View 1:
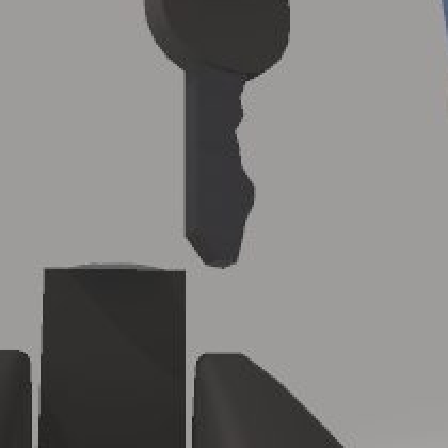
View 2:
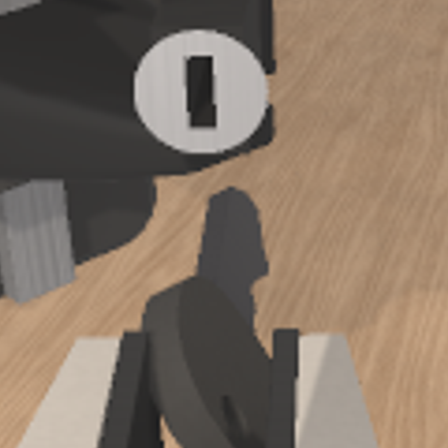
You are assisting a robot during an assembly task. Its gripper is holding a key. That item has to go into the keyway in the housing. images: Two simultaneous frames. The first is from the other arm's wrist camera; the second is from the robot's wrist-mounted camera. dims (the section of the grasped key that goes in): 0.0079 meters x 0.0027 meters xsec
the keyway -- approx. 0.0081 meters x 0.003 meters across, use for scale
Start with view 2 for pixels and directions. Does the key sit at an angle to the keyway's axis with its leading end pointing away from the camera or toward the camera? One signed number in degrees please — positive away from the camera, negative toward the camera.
0
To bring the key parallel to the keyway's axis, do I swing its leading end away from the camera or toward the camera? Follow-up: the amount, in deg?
0°
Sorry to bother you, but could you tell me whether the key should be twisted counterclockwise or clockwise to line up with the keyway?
Clockwise
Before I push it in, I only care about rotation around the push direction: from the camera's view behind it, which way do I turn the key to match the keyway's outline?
Clockwise
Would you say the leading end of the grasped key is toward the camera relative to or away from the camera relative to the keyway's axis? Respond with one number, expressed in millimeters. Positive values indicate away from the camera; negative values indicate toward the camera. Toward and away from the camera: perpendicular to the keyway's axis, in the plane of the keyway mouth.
10.6
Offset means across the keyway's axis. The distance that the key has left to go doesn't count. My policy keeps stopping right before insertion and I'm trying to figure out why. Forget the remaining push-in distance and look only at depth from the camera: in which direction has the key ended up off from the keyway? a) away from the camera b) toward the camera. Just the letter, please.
a
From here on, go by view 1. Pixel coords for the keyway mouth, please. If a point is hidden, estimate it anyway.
(114, 281)
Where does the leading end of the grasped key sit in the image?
(221, 264)
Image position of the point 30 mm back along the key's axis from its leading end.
(218, 20)
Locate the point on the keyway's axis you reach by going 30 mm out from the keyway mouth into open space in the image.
(118, 26)
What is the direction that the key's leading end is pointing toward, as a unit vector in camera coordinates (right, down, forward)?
[-0.01, 0.94, -0.34]
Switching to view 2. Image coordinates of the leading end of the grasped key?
(241, 206)
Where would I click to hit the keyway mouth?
(200, 93)
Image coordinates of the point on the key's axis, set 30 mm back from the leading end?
(221, 373)
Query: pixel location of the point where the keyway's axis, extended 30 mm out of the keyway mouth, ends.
(167, 236)
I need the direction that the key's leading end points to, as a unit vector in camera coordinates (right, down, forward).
[-0.02, -0.58, 0.81]
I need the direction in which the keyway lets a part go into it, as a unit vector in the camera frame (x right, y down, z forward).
[-0.01, -0.58, 0.81]
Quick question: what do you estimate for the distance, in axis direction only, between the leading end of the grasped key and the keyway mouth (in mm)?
3.2 mm
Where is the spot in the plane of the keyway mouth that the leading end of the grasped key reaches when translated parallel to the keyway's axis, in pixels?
(243, 192)
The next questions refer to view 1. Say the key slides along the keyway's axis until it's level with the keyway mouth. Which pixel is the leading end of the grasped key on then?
(221, 291)
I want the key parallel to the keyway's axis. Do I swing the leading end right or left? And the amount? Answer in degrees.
0°
